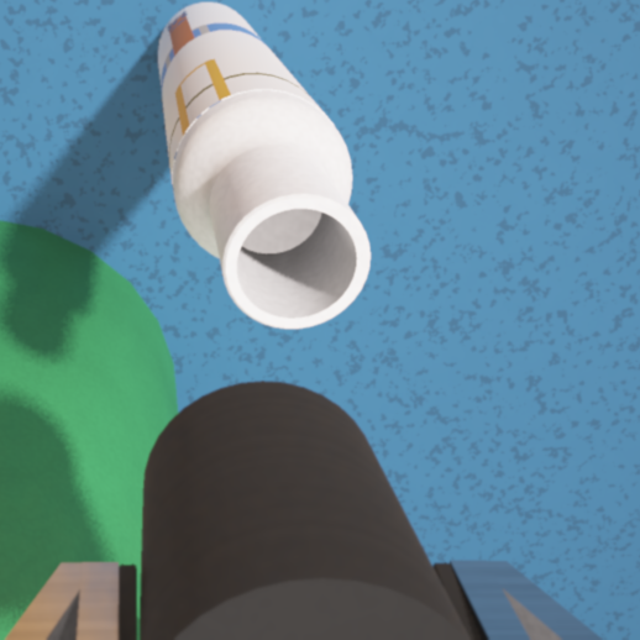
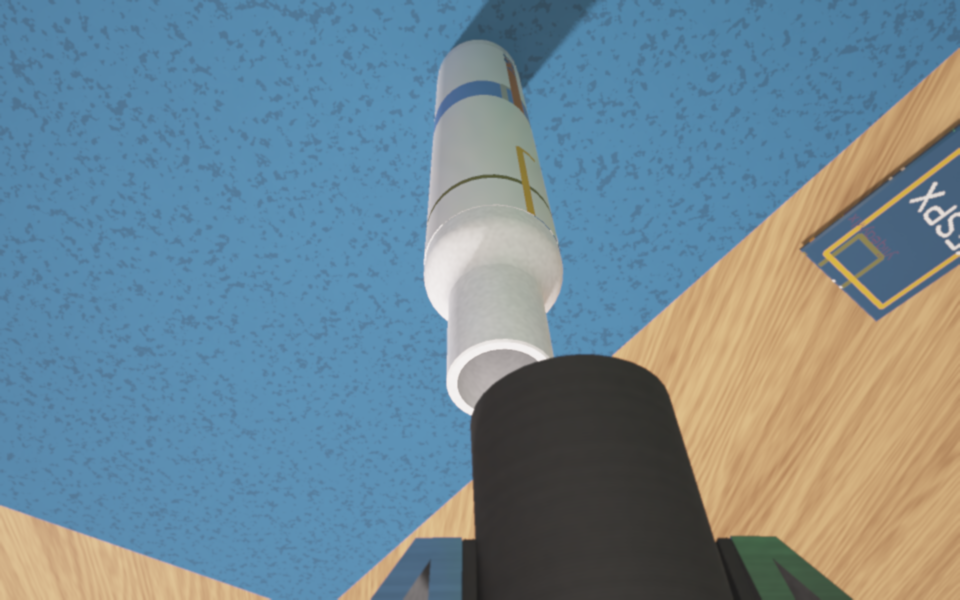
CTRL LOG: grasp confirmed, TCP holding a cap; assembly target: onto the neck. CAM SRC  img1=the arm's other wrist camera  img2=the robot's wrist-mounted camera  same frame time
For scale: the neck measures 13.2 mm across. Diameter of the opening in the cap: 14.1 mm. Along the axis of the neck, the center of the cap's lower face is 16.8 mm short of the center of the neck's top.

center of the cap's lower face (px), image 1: (259, 486)
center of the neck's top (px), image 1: (296, 264)
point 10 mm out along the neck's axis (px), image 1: (318, 316)
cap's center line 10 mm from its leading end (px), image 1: (277, 567)
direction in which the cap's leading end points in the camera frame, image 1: [0.02, -0.28, 0.96]
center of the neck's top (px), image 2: (502, 383)
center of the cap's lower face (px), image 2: (569, 418)
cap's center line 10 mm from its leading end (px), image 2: (587, 521)
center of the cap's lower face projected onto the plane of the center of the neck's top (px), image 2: (548, 307)
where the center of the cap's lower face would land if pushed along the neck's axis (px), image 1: (236, 372)

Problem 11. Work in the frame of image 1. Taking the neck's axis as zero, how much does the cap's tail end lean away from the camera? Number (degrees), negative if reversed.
-8

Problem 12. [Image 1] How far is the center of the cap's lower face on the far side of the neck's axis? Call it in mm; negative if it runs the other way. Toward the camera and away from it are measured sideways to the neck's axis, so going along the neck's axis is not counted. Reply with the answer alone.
+9

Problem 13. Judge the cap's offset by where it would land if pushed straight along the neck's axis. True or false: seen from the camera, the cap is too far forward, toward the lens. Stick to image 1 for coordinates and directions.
False

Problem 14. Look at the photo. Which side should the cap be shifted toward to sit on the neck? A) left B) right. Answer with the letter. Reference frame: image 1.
B

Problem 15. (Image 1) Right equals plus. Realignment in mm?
8 mm
